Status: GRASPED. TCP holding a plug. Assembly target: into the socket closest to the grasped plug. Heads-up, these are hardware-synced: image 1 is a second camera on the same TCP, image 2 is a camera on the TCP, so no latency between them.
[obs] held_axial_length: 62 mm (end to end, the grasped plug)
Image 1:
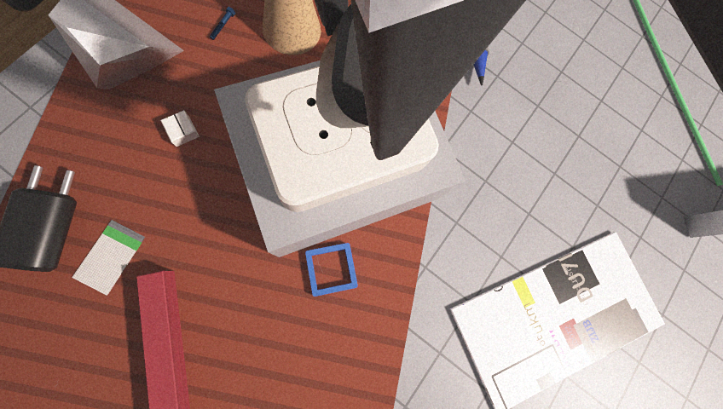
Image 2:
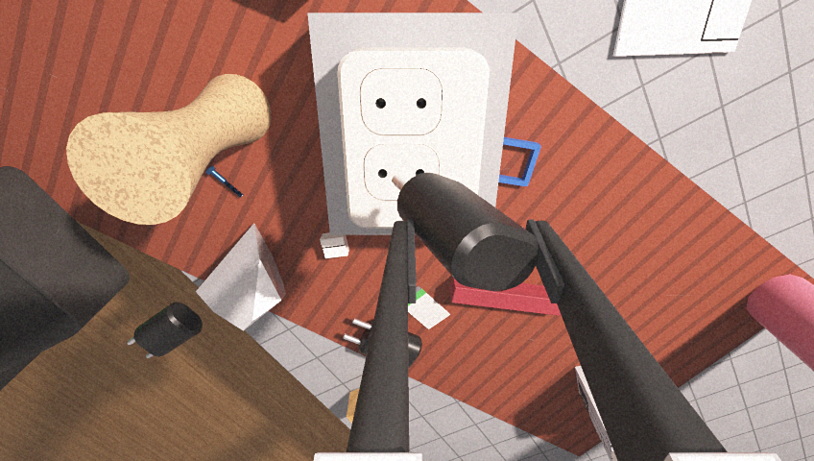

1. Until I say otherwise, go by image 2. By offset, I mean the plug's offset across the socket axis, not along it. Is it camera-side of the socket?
Yes.
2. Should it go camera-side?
No.
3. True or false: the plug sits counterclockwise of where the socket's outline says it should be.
False.
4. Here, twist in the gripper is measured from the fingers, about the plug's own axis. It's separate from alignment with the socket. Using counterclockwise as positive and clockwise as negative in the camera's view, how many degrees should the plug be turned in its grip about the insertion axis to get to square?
+26.2°
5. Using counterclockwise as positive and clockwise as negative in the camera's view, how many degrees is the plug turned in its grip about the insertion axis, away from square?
-26.2°
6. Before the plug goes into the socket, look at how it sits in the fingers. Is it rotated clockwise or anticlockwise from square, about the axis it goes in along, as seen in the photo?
It's rotated clockwise from square.
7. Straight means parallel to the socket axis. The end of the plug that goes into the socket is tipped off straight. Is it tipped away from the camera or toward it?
toward
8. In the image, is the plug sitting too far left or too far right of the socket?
Right
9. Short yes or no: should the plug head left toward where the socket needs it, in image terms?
Yes
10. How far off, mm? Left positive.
-6.2 mm
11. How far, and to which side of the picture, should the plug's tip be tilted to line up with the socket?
23.2° to the right
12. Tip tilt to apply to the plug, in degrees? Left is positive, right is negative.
-23.2°
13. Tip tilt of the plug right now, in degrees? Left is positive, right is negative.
+23.2°
